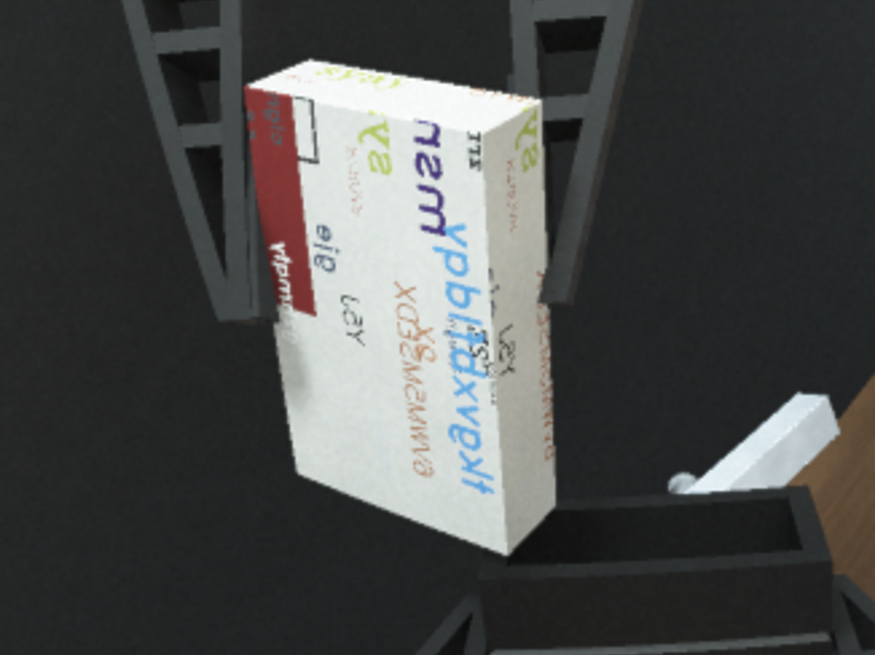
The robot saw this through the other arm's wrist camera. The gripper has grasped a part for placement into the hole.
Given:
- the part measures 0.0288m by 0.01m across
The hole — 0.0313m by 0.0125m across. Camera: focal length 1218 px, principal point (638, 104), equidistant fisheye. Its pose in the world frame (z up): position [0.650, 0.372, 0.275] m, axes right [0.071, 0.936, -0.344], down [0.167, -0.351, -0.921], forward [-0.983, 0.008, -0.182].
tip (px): (422, 491)
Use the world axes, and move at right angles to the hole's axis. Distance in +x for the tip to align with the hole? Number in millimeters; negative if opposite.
4
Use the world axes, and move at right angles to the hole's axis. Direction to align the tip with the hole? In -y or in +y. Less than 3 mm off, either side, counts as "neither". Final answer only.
+y
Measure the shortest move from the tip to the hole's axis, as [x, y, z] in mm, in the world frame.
[4.4, 24.1, -7.4]
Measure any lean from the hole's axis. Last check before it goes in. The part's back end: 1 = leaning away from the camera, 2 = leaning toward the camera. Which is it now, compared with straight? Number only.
2
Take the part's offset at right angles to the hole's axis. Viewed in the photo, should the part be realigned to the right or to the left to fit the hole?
Right
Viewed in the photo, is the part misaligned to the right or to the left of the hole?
Left
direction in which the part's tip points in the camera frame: [0.00, 0.95, 0.32]
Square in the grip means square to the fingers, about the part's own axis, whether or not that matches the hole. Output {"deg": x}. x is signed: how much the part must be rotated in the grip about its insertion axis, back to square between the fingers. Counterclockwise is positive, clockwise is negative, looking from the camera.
{"deg": 29}
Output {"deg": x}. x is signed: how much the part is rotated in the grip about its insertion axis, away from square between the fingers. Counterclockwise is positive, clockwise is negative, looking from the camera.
{"deg": -29}
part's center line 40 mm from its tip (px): (391, 159)
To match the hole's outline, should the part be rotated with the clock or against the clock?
against
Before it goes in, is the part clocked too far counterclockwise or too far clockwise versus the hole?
clockwise
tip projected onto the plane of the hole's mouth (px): (427, 526)
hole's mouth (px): (653, 532)
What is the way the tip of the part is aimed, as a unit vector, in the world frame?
[-0.16, -0.33, -0.93]
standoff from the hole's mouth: 5 mm
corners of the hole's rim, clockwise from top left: (515, 511), (788, 497), (803, 549), (506, 565)
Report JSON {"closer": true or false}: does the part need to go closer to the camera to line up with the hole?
{"closer": true}
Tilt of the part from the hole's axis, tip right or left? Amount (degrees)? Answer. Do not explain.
left, 2°
